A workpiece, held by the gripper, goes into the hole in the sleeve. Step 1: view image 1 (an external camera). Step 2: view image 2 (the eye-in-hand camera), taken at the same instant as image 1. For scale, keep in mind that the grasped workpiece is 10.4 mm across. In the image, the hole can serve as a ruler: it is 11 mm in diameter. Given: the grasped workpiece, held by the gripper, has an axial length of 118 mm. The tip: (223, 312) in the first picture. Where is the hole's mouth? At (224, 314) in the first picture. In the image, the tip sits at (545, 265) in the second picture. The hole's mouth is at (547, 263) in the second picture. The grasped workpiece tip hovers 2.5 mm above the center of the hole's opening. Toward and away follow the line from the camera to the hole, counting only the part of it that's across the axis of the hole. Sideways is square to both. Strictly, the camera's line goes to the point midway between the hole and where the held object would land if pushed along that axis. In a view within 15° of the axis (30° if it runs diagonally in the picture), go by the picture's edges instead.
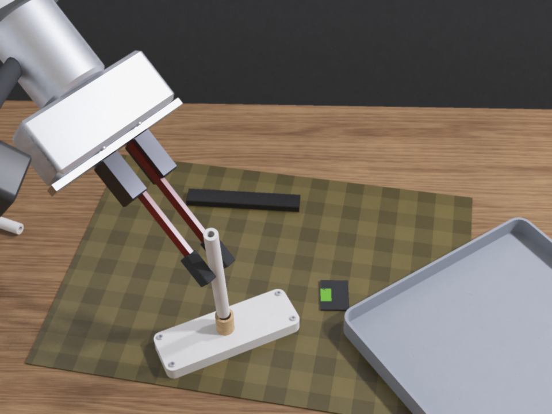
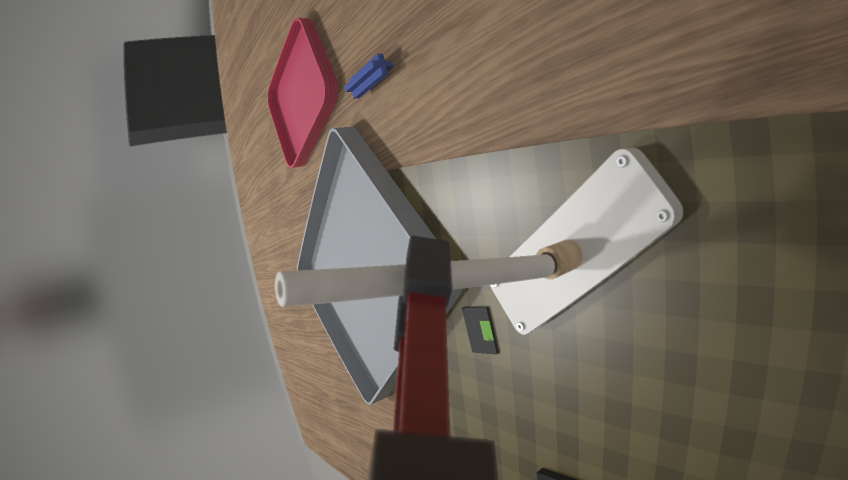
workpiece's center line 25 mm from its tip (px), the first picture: (220, 297)
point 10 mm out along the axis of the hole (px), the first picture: (223, 307)
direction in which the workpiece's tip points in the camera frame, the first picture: [0.02, 0.56, 0.83]
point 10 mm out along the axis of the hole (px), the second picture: (533, 269)
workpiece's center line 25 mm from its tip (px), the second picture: (507, 270)
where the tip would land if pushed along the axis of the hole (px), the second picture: (548, 264)
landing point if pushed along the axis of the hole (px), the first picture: (223, 314)
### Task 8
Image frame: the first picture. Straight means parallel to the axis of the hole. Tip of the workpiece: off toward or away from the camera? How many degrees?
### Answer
Away, 10.1°
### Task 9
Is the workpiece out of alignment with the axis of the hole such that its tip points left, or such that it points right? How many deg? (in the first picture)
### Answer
1.9° right
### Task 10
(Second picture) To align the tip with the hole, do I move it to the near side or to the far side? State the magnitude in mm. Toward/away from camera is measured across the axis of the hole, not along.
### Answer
0.5 mm to the far side
